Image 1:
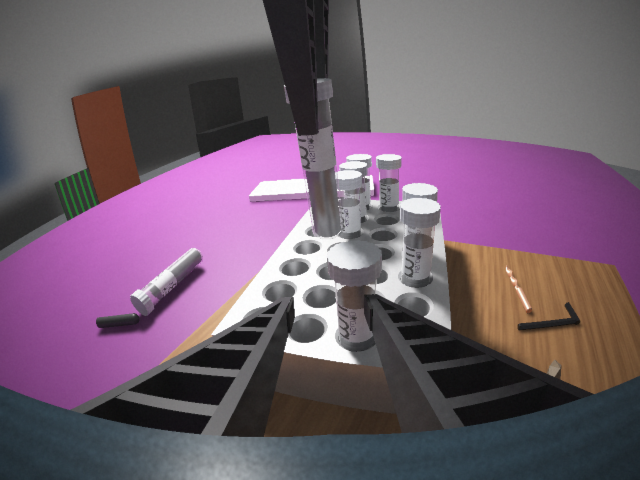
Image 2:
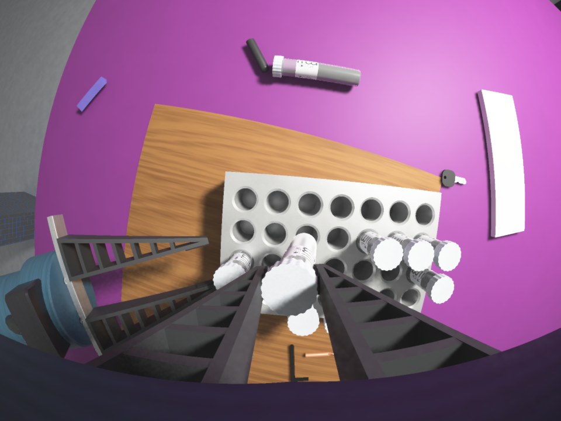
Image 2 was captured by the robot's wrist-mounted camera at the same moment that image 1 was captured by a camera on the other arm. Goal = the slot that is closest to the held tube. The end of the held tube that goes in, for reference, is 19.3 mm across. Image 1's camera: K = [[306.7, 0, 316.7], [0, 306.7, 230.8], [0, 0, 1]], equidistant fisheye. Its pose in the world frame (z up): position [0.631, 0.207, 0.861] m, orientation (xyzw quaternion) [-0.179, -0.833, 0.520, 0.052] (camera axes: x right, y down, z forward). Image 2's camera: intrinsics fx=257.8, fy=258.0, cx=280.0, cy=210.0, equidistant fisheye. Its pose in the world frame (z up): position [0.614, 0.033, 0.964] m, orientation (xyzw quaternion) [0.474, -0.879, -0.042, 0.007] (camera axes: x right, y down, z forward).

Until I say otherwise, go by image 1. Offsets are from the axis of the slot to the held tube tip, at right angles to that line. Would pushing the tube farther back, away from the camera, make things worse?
No

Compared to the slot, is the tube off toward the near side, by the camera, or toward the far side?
Toward the near side, 4.6 mm.

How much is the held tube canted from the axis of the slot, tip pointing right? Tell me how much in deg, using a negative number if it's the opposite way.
2

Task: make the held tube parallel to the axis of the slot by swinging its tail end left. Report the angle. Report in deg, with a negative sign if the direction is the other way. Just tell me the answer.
-2

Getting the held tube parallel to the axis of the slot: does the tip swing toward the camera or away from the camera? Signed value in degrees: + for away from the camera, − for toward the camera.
-7

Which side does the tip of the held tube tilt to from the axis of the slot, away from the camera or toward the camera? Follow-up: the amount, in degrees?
away, 7°

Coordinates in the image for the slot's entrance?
(332, 270)

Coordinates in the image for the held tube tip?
(328, 231)

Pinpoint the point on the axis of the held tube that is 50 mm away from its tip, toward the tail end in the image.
(318, 157)

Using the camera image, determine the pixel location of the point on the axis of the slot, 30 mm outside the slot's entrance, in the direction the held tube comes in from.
(329, 232)

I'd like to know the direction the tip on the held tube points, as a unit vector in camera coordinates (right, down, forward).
[0.13, 0.82, 0.56]

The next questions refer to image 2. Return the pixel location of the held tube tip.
(303, 245)

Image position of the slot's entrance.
(306, 237)

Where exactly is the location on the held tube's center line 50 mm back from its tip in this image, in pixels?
(298, 263)

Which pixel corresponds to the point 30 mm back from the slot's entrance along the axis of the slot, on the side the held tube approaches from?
(309, 244)

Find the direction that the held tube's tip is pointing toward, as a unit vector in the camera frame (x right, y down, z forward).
[0.16, -0.08, 0.98]

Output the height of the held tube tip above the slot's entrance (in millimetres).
32.9 mm

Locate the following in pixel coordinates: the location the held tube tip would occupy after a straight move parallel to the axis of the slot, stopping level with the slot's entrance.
(301, 237)

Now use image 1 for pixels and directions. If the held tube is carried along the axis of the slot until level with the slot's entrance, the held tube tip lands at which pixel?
(332, 274)
